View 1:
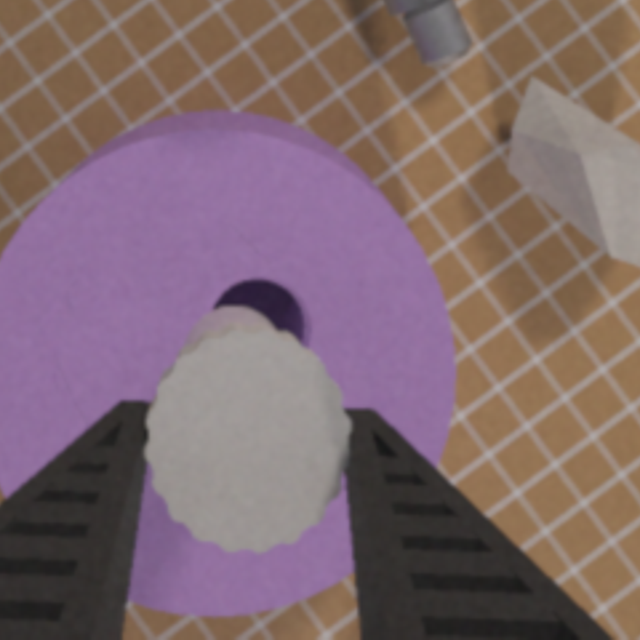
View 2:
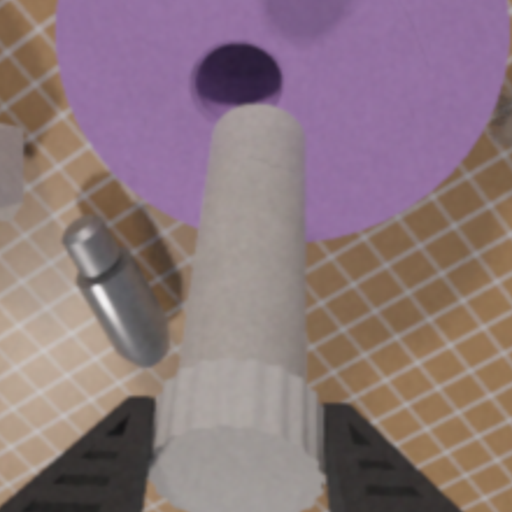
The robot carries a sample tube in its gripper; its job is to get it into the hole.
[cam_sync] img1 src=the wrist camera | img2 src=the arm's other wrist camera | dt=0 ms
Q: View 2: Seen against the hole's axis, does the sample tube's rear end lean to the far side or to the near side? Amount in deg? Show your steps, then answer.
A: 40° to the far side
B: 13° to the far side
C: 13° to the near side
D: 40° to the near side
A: If it were straight, the sample tube would be seen about 27° from end-on
It's seen about 40° from end-on
Its rear end leans 40 - 27 = 13° to the far side, so its leading end points to the near side
=> B
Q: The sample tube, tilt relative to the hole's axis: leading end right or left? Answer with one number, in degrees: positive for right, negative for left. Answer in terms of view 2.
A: +1
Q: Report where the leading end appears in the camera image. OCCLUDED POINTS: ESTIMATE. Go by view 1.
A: (232, 359)
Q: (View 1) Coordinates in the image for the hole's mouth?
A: (257, 328)
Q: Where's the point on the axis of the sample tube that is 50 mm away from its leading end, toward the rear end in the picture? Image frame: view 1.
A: (243, 413)
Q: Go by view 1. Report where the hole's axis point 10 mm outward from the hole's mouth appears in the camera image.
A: (258, 347)
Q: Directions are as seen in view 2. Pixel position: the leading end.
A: (259, 138)
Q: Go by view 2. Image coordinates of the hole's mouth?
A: (239, 86)
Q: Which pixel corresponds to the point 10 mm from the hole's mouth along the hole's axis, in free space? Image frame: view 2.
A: (237, 105)
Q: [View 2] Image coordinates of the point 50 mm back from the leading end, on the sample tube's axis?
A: (242, 372)
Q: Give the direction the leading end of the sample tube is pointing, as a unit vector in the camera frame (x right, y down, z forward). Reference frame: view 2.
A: [0.08, -0.54, 0.84]
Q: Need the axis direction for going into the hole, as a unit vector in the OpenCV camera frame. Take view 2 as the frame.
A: [0.05, -0.34, 0.94]
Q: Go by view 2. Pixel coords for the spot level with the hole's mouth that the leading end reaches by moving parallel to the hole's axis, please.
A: (260, 93)
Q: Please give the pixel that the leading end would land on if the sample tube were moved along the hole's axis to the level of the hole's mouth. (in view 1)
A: (233, 319)
